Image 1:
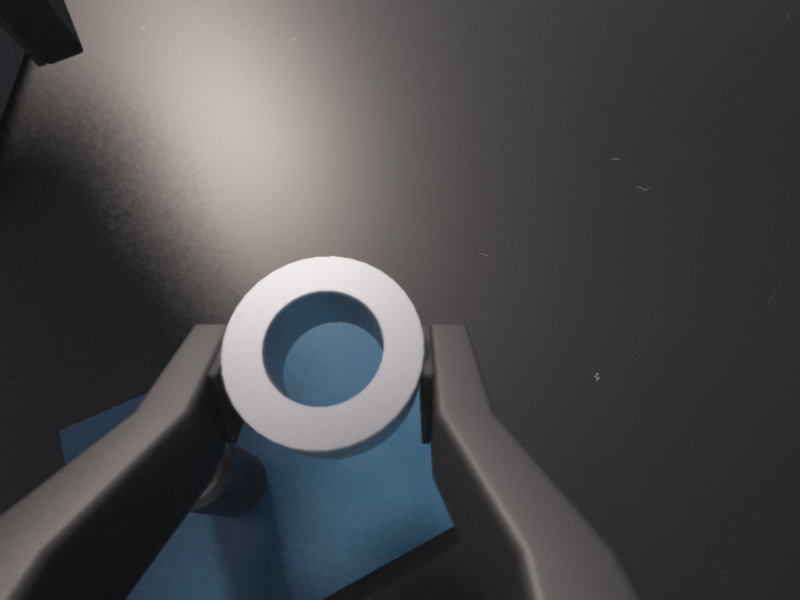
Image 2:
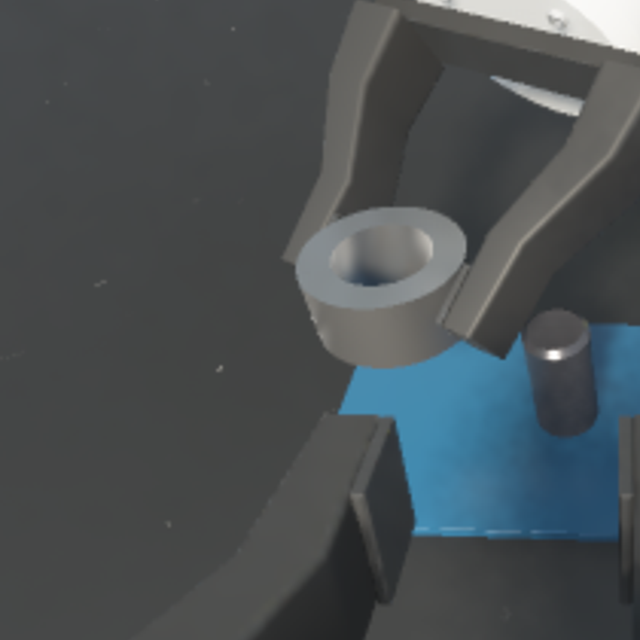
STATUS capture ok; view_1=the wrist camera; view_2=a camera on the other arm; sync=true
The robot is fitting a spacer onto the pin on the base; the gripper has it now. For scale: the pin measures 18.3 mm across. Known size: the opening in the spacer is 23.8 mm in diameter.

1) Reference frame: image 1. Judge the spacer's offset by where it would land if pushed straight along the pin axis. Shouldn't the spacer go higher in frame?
No
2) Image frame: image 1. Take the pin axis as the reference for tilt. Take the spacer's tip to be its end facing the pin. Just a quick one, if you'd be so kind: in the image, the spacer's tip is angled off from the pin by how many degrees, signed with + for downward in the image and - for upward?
-3°
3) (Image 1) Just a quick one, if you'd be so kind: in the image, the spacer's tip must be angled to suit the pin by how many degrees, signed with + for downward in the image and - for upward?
+3°
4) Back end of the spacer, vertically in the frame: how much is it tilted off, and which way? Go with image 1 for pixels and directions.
3°, down
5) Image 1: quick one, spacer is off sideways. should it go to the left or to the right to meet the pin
to the left
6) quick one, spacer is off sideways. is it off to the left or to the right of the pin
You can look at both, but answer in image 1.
to the right
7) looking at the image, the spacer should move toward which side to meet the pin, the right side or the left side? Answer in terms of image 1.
the left side
